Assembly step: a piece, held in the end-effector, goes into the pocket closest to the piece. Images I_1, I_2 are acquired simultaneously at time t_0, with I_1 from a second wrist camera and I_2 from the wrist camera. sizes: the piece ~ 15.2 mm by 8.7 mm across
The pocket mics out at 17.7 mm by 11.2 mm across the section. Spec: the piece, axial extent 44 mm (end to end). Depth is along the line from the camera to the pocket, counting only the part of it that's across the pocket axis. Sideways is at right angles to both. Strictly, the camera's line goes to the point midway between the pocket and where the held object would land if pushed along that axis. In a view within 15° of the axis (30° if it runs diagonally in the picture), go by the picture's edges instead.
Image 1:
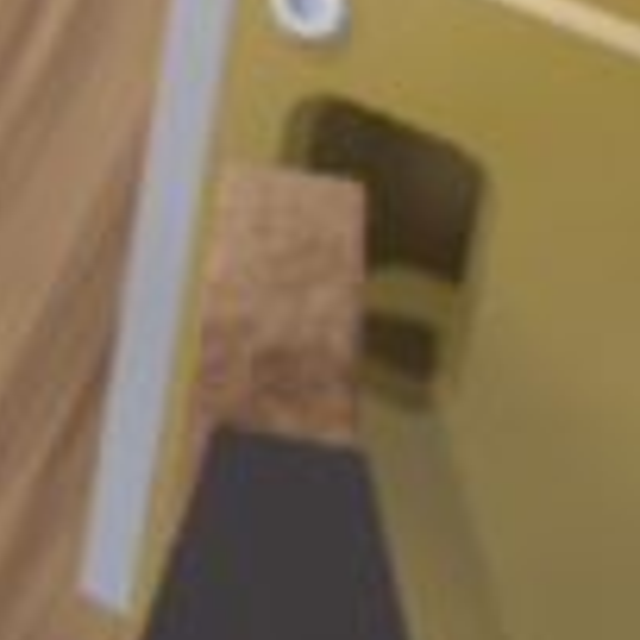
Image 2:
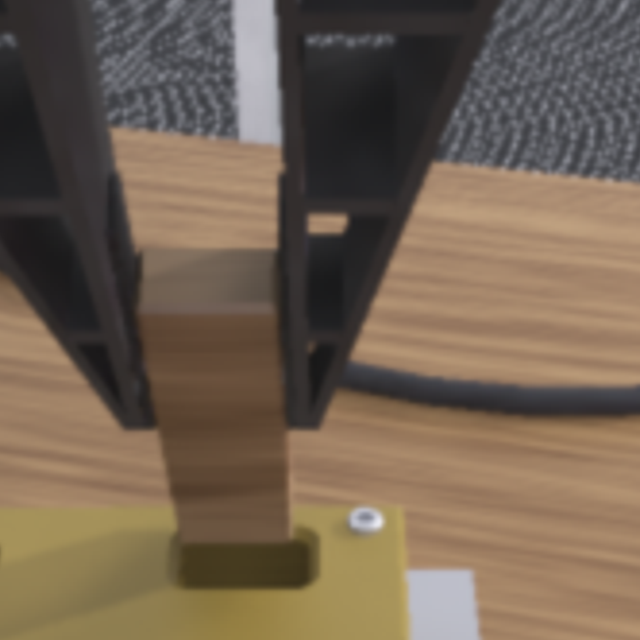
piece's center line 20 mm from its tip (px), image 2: (225, 423)
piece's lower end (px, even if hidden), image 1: (278, 261)
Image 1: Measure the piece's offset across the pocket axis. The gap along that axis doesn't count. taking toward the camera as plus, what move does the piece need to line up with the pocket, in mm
+2 mm
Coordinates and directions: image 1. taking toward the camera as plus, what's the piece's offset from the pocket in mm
-2 mm
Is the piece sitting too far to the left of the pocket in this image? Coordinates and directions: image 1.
Yes
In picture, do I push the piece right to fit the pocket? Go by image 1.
Yes
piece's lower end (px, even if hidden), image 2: (236, 518)
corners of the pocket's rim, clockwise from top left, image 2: (181, 531), (310, 531), (309, 583), (174, 583)
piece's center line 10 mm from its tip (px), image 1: (266, 387)
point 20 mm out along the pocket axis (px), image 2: (235, 423)
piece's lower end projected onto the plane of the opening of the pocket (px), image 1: (296, 235)
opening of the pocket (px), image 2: (243, 556)
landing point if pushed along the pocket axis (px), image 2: (237, 534)
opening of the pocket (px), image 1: (371, 255)
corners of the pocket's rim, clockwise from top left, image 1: (311, 101), (482, 175), (431, 406), (268, 328)
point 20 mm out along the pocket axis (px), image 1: (230, 484)
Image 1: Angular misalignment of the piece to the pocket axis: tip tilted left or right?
left
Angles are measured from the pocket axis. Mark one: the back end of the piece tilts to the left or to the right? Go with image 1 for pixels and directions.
right
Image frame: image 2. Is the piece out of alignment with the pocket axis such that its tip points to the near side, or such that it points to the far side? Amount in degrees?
far side, 21 deg
